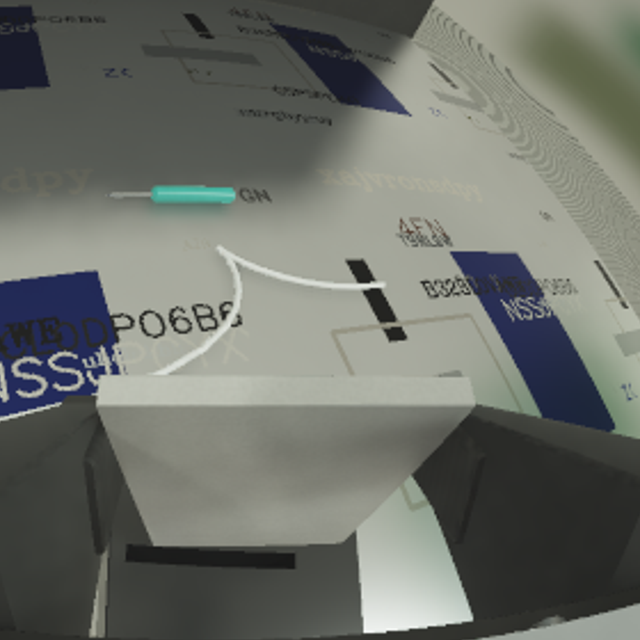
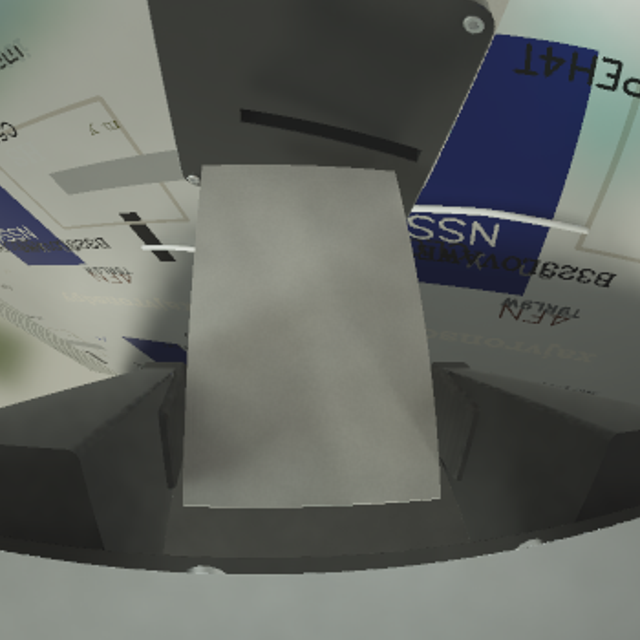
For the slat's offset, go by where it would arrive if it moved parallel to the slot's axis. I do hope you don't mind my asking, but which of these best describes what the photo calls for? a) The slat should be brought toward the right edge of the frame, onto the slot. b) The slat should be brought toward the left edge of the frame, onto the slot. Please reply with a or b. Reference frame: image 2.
a

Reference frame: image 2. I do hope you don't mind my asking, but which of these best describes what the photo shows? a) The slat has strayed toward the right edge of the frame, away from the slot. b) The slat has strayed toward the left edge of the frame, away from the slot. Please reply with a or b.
b

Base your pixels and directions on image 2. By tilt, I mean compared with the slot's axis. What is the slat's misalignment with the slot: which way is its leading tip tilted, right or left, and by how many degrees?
Left, 15.1 degrees

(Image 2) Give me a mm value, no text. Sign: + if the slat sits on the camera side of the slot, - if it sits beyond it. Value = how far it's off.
-4

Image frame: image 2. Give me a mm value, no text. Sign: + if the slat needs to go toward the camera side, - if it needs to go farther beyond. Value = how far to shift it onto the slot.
4
